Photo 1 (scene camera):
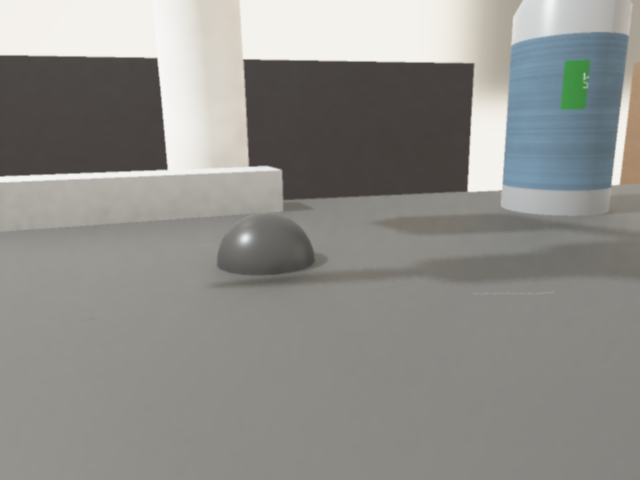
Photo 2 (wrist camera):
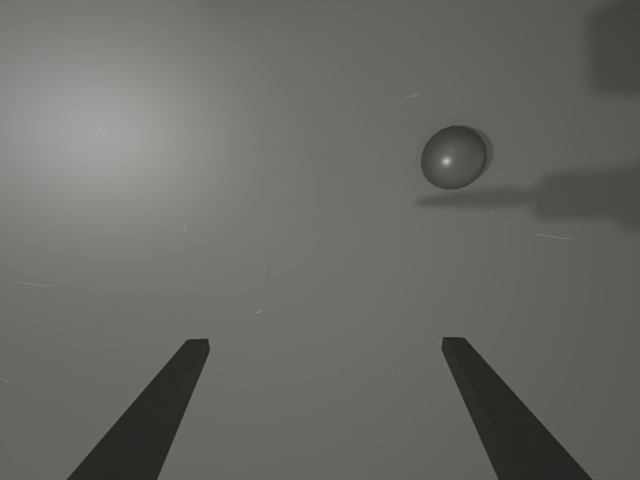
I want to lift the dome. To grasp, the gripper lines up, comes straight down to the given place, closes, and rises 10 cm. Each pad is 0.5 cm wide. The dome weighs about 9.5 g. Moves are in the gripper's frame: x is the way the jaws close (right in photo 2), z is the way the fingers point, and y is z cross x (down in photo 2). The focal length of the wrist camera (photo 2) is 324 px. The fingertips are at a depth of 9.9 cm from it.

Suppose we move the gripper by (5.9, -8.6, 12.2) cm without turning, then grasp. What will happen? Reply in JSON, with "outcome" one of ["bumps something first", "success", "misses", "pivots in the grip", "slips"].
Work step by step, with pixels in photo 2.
Open fingertips: (364, 63) and (495, 61)
Their height above the table: 0.8 cm
Way in: clear.
Between the pads: nothing. They close 3.3 cm to the side of it.
Answer: {"outcome": "misses"}

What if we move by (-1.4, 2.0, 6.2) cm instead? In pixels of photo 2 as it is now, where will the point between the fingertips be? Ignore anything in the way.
(297, 290)

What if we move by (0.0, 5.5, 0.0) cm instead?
(326, 461)

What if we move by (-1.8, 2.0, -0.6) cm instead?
(269, 407)

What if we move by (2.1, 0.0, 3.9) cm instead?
(374, 277)

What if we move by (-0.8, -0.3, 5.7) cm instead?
(306, 254)

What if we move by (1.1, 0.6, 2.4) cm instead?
(352, 311)

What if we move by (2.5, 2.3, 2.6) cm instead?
(385, 343)

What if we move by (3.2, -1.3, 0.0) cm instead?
(435, 307)
